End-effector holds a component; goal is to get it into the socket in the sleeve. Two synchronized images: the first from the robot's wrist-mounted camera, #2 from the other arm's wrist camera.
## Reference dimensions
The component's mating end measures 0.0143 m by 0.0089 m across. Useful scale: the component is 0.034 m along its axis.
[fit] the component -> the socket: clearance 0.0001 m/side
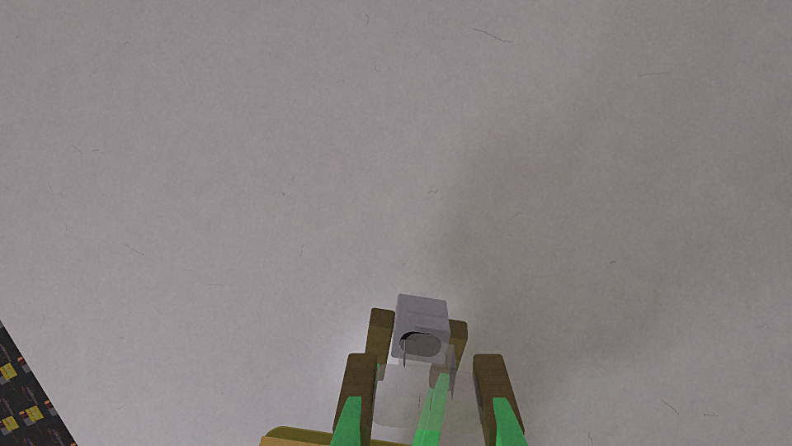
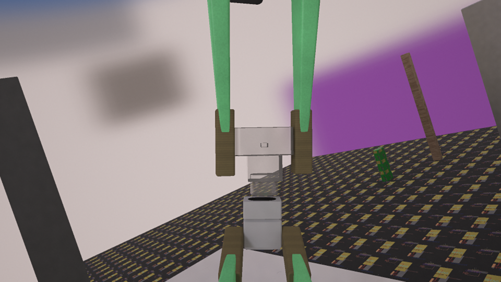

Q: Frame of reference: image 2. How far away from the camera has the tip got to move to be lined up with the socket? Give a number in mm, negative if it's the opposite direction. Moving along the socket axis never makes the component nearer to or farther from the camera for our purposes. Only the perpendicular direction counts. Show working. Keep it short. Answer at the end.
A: Image 2: tip at [264, 194], socket at [262, 198]
Image 1: tip at [425, 345], socket at [420, 344]
Let g be the gap along the axis, d the offset away from image 2's camera, and s the offset to the right in image 2
s ≈ 1.3 mm
In image 2 it looks 2.3 mm out along the axis: 0.98 g + 0.2 d = 2.3
In image 1 it looks 0.2 mm out along the axis: 0.54 g - 0.83 d + 0.18 s = 0.2
Solving: g = 2.1 mm, d = 1.4 mm
So: -1.4
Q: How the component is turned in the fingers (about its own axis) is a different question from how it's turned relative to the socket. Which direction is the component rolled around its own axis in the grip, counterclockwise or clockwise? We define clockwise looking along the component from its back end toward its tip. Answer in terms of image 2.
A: Clockwise
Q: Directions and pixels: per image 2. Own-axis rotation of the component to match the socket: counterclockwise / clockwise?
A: Clockwise
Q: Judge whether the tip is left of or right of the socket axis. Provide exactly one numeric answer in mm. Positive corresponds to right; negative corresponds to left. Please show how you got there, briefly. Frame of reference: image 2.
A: Tip at [264, 194], socket at [262, 198]
Gap along the axis ≈ 2.1 mm
Pushed straight in, it lands at [264, 198]
Its miss has a component of 2.5 px right
Scale that way ≈ 1.96 px/mm
Offset = 2.5 / 1.96 = 1.3 mm
So: 1.3
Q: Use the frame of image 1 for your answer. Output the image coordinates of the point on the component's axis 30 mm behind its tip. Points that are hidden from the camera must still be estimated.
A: [426, 404]
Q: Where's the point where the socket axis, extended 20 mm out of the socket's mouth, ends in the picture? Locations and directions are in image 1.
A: [421, 380]
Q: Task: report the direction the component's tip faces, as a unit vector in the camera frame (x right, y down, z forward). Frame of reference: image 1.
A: [0.04, -0.32, 0.95]
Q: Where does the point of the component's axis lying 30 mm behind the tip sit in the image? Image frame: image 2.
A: [263, 135]
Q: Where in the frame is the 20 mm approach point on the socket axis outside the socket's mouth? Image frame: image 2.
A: [261, 159]
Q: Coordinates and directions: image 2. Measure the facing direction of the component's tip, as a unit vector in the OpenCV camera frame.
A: [0.02, 1.00, 0.01]
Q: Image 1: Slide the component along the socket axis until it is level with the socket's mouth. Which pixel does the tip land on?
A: [424, 341]
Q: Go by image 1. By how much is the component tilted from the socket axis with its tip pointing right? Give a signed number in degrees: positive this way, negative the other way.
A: 0
